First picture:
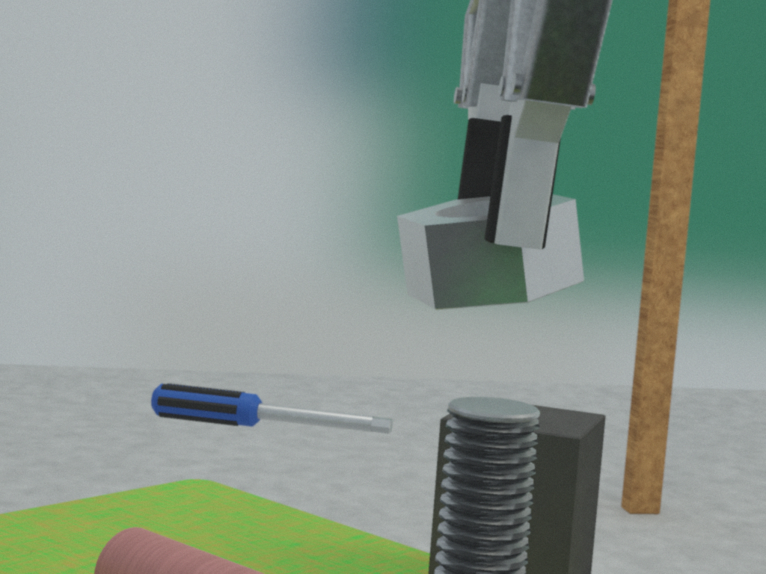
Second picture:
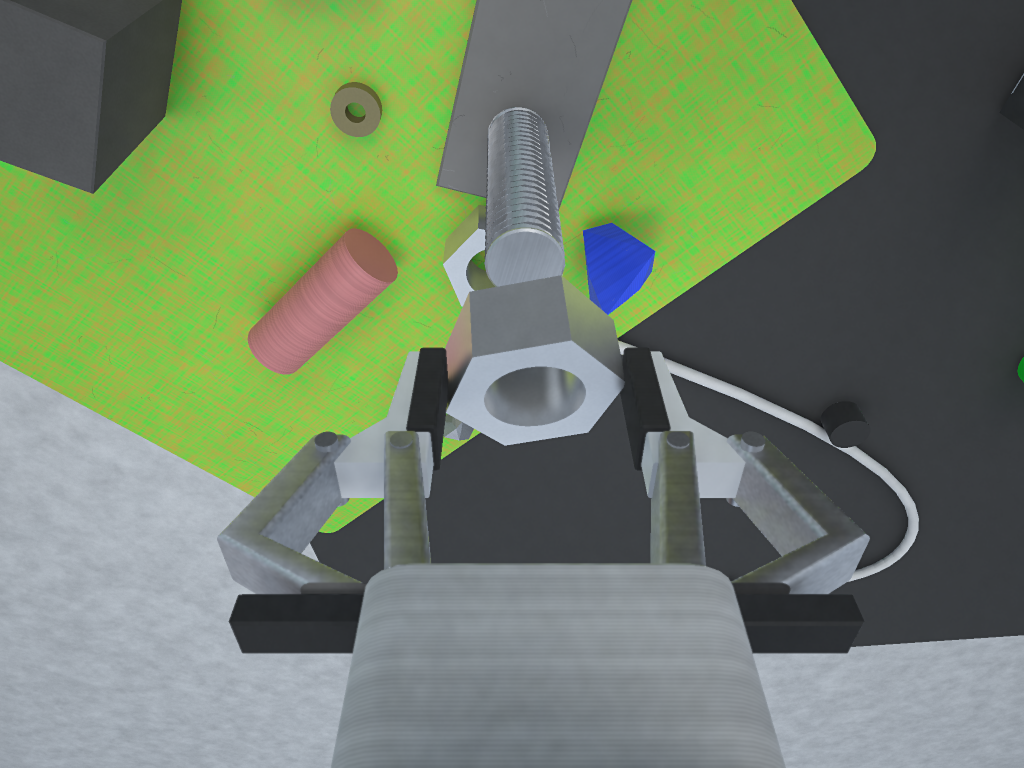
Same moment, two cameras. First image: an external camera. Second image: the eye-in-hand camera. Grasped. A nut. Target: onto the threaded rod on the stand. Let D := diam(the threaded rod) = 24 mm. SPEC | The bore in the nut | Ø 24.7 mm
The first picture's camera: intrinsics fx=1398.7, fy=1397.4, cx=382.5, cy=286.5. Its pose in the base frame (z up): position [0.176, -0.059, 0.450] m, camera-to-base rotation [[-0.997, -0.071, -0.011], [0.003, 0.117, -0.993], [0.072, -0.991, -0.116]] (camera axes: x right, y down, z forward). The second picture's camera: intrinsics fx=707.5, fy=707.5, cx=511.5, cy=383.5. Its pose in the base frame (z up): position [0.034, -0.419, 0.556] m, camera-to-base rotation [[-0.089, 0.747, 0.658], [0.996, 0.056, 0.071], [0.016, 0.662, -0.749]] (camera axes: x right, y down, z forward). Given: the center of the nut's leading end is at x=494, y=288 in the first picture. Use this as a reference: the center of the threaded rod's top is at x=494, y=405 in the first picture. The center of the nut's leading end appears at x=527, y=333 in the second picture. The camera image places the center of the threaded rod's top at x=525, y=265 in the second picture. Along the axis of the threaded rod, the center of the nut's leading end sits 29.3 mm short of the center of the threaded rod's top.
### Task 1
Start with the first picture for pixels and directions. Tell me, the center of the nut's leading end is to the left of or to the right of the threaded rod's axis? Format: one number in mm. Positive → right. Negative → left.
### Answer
-2.3
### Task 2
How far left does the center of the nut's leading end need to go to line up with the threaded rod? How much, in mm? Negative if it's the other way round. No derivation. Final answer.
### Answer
-2.3
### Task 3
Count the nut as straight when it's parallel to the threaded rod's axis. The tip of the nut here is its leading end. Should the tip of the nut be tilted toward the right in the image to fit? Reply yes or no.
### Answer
no
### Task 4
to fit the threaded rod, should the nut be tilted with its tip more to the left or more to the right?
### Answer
left
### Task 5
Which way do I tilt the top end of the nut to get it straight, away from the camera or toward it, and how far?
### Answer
Away from the camera, 5 degrees
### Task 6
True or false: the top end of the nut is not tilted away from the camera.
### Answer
True
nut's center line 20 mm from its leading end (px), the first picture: x=485, y=209
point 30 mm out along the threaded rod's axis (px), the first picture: x=503, y=286
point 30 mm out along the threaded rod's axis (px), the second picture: x=528, y=328
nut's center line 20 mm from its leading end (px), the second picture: x=534, y=396
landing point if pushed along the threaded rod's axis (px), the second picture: x=524, y=272
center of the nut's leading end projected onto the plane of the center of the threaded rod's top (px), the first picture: x=484, y=405
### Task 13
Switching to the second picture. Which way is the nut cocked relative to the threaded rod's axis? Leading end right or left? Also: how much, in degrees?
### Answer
left, 2 deg
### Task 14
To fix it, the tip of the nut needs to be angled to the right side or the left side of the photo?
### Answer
It needs to be angled to the right side.
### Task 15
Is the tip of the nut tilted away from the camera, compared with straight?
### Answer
No
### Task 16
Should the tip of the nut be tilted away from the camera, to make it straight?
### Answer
Yes
